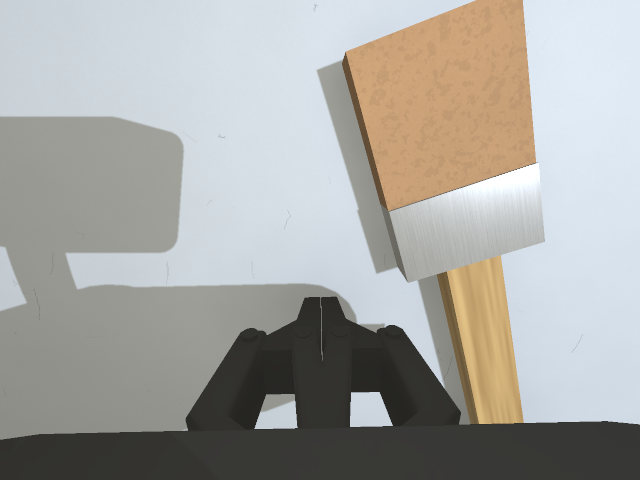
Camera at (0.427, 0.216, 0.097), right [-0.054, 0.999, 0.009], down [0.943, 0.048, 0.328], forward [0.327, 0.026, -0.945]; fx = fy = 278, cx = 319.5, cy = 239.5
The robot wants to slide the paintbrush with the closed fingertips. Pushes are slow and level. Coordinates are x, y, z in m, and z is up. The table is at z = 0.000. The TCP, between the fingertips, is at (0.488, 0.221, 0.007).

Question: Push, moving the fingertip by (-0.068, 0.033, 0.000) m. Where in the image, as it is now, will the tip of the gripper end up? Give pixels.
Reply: (442, 126)

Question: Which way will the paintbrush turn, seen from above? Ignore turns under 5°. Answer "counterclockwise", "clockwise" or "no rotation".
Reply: clockwise

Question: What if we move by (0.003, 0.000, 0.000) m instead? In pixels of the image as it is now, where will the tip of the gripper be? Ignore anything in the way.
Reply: (320, 321)

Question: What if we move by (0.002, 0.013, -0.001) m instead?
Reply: (353, 320)
